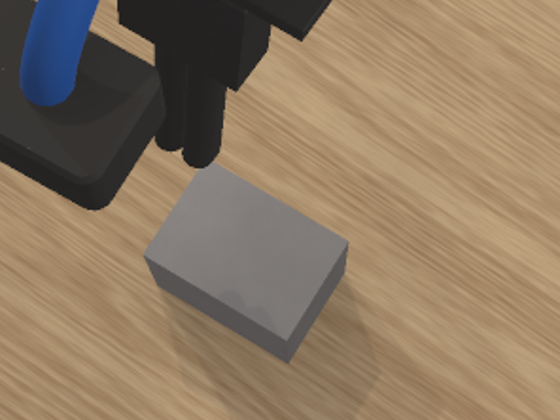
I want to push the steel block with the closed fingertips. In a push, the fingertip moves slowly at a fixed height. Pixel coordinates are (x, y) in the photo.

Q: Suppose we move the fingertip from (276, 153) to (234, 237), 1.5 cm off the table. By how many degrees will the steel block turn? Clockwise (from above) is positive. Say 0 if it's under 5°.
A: -13

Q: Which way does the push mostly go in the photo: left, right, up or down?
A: down
